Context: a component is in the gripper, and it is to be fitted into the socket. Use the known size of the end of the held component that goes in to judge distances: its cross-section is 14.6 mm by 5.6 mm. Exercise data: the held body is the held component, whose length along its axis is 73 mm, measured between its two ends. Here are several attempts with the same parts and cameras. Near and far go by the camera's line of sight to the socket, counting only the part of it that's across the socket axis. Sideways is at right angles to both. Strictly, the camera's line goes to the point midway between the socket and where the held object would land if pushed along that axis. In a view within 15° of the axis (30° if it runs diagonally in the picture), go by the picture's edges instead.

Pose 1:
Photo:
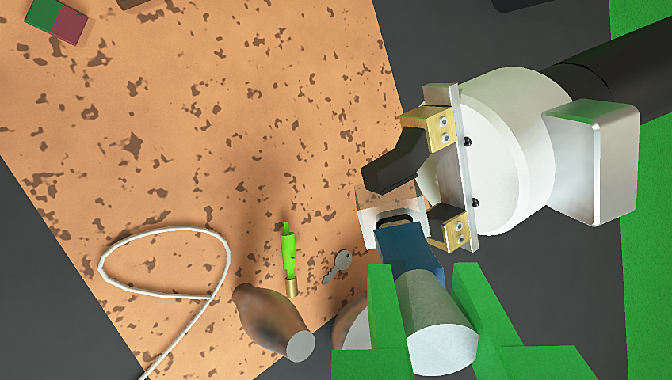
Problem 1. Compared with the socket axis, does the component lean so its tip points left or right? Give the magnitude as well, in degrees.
2° left
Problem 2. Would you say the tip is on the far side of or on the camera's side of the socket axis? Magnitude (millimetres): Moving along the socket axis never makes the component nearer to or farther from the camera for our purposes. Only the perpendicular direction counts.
0.2 mm to the far side
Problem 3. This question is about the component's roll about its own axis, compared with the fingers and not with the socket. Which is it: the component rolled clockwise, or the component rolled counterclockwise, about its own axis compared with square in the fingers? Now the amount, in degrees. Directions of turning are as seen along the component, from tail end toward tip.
9° counterclockwise
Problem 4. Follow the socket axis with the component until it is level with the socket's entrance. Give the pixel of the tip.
x=394, y=224

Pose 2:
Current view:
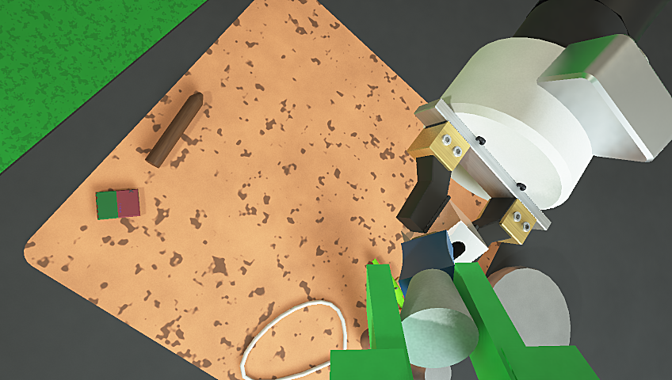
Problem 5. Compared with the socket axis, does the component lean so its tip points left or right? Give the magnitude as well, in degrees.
5° right
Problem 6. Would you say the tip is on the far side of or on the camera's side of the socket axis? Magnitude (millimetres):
12.8 mm to the camera's side
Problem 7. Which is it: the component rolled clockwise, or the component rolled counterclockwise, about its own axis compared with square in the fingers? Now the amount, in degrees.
20° counterclockwise
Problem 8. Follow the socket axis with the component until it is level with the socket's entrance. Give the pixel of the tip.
x=425, y=237

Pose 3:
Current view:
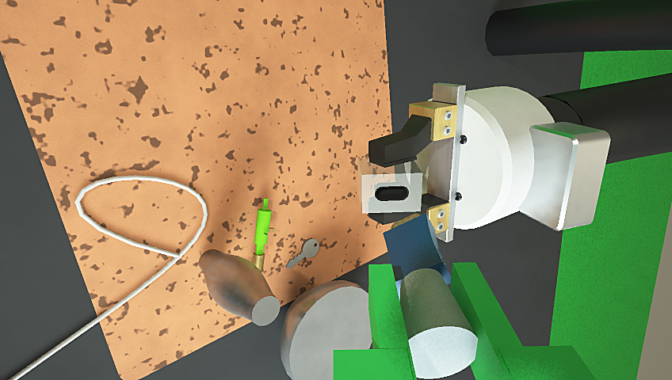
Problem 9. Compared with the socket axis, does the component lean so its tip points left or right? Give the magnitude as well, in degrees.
5° right
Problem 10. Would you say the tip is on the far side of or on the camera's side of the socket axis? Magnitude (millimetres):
4.7 mm to the far side
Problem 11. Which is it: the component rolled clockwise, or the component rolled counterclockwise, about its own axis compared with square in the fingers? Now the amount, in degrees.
28° counterclockwise
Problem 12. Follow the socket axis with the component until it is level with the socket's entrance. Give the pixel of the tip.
x=397, y=200
